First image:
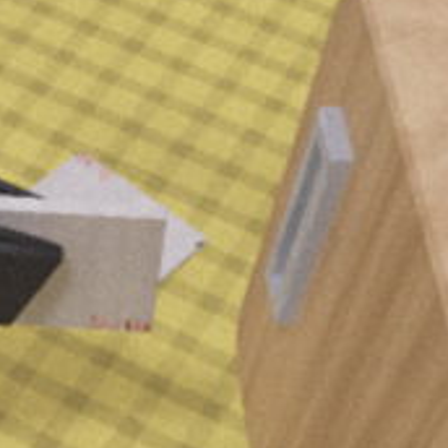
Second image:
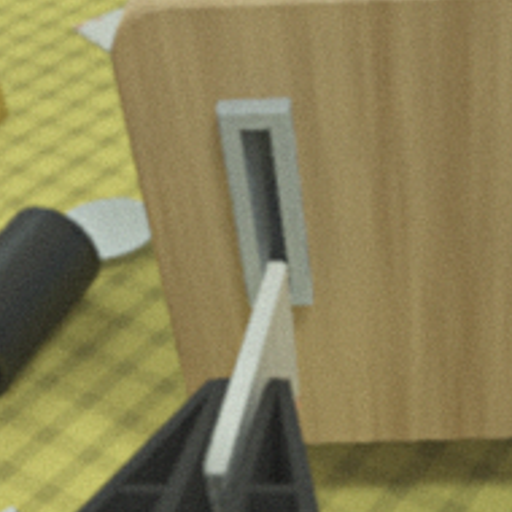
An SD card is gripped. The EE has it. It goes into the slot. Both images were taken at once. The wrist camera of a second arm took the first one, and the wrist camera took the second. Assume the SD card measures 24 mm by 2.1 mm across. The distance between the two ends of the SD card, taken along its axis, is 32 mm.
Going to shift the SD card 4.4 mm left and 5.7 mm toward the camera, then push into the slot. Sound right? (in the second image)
No. Swing the SD card's back end 6° right and 5° toward the camera, pivoting on its leading end. Roll it 2° counterclockwise, as seen from its back end. Then make that move, and guide it straight in.
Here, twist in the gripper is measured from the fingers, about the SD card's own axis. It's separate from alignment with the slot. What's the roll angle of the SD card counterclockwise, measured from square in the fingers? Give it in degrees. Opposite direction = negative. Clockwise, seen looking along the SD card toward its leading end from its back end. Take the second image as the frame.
0
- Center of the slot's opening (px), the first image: (294, 221)
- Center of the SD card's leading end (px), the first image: (159, 272)
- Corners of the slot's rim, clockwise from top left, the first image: (316, 136), (322, 160), (274, 297), (270, 275)
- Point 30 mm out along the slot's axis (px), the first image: (62, 220)
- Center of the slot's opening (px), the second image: (267, 216)
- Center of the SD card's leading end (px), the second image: (286, 335)
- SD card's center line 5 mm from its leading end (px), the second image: (278, 364)
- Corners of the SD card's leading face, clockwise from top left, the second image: (269, 261), (287, 262), (301, 401), (285, 400)
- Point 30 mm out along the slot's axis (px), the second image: (244, 367)
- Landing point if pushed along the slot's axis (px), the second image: (295, 255)
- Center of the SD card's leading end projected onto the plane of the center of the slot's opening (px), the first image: (286, 272)
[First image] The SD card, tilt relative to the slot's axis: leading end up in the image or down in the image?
Down
